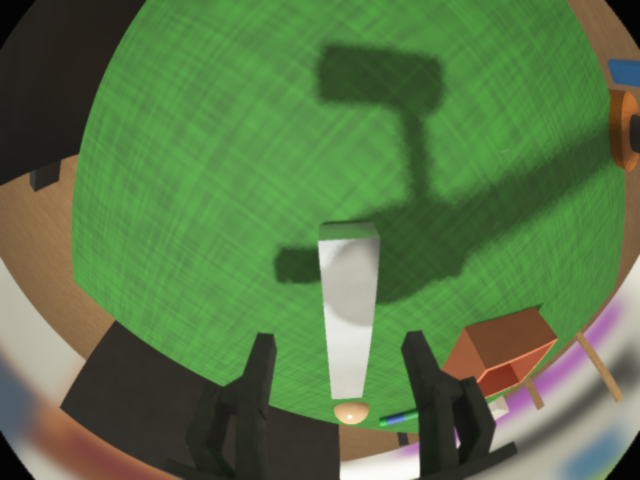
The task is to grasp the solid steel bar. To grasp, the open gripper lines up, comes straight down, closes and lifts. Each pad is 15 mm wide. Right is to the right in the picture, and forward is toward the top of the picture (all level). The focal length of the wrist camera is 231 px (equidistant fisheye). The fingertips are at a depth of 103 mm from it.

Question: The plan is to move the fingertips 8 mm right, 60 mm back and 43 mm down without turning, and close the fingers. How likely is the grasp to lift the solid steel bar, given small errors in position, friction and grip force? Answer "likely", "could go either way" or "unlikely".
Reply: likely

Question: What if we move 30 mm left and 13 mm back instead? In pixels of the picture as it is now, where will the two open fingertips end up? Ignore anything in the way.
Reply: [226, 352] and [343, 359]

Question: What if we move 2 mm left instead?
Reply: [271, 342] and [399, 341]

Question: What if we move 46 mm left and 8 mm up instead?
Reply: [186, 345] and [309, 358]
